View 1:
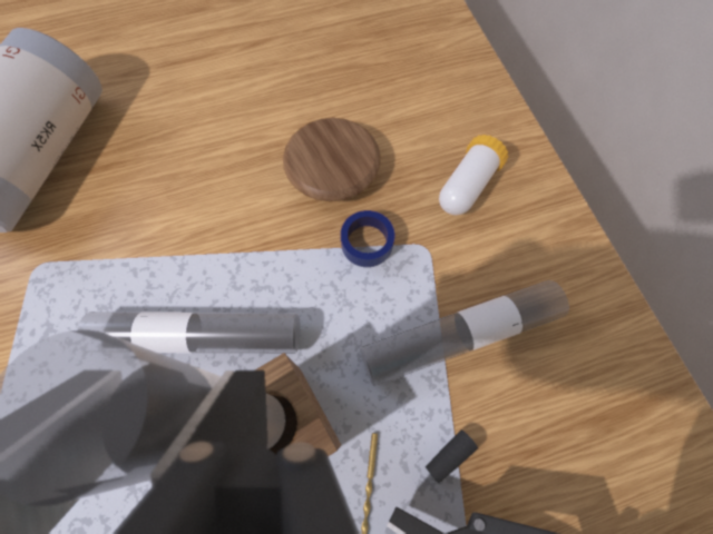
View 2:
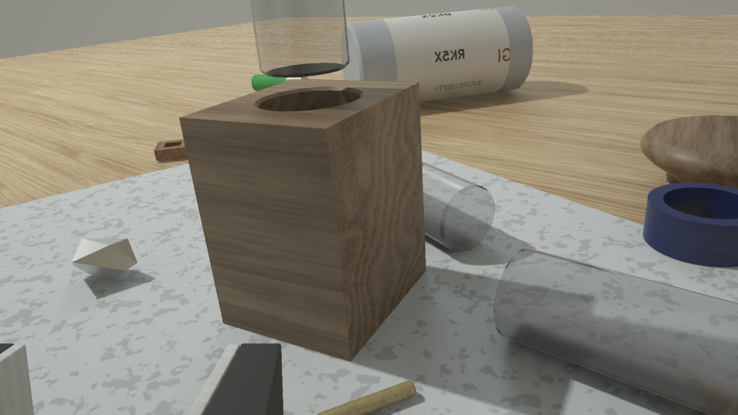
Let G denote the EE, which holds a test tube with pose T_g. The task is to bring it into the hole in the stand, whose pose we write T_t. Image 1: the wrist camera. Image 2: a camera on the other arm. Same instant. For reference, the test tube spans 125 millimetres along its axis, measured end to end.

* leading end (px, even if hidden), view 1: (257, 422)
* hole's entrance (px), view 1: (265, 424)
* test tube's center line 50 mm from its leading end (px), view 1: (221, 420)
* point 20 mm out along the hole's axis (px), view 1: (255, 423)
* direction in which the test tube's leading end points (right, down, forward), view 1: [0.00, 0.36, 0.93]
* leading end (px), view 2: (305, 69)
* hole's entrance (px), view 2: (309, 98)
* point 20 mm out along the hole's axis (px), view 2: (300, 20)
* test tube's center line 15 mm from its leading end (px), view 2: (298, 10)
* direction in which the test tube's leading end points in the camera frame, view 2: [0.07, 0.92, 0.39]
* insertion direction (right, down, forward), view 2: [0.07, 0.92, 0.39]
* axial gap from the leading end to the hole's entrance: 7 mm
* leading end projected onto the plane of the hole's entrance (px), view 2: (308, 96)
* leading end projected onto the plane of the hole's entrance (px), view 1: (260, 422)
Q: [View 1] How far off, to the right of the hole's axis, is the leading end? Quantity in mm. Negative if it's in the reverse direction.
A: -2
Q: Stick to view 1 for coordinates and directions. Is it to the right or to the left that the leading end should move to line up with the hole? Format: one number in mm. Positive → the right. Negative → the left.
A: +2
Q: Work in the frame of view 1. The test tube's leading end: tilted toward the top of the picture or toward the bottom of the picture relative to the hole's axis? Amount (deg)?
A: 0.0 degrees
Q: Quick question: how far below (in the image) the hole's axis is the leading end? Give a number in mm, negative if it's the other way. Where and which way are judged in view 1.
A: -1
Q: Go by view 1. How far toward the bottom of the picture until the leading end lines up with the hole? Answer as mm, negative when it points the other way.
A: +1
